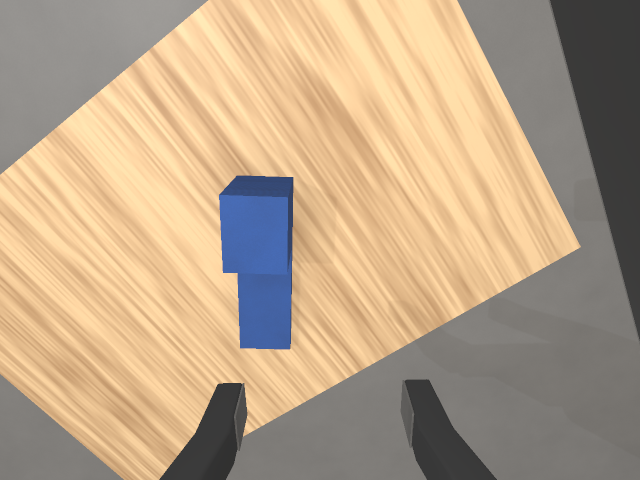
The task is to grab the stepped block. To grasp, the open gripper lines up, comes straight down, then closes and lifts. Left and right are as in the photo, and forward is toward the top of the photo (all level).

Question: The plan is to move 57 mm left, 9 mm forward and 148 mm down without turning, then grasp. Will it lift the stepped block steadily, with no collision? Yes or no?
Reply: No

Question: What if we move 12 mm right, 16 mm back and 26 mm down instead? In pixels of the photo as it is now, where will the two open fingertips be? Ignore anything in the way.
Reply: (284, 387) and (414, 385)

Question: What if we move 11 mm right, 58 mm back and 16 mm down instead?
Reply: (283, 474) and (409, 471)
